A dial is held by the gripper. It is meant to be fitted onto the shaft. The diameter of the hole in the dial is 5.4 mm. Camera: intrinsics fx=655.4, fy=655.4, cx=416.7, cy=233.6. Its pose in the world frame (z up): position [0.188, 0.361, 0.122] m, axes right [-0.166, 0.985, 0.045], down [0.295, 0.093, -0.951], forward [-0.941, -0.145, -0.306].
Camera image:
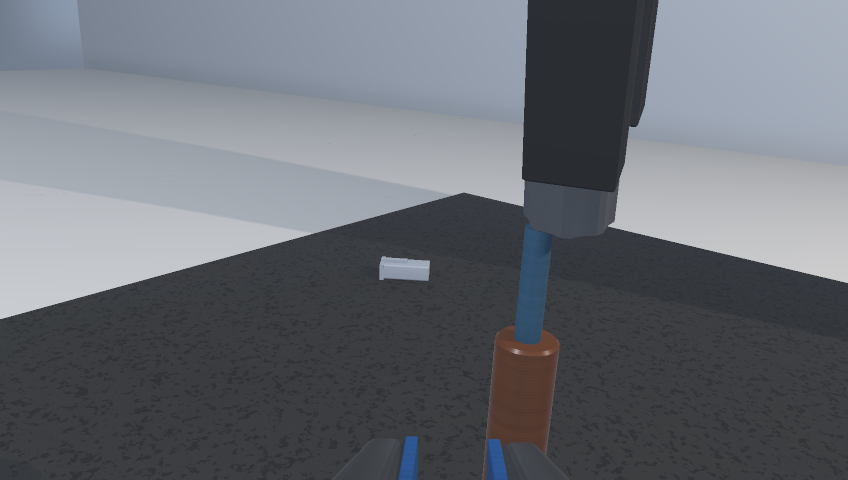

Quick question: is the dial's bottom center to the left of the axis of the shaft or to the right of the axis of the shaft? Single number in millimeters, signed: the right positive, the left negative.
4.8
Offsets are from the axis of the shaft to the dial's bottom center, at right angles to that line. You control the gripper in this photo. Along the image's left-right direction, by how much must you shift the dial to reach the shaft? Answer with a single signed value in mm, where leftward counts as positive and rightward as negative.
+4.8 mm
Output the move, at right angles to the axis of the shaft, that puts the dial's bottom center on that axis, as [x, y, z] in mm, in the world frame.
[-1.1, -4.8, 0.0]
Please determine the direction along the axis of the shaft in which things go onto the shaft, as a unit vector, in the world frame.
[0.00, 0.00, -1.00]
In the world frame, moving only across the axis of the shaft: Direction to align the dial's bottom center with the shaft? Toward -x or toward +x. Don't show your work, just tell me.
-x
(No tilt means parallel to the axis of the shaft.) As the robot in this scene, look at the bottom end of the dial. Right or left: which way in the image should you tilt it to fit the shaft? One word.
left
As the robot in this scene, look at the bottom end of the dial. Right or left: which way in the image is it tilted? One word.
right
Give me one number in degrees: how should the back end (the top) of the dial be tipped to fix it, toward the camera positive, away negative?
-14°
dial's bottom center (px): [568, 217]
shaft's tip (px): [539, 227]
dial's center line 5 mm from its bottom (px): [570, 191]
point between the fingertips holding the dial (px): [589, 141]
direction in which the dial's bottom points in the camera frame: [0.05, 0.86, 0.51]
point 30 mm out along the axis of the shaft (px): [557, 54]
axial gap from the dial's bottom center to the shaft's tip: 2.6 mm
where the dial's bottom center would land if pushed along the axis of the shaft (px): [566, 231]
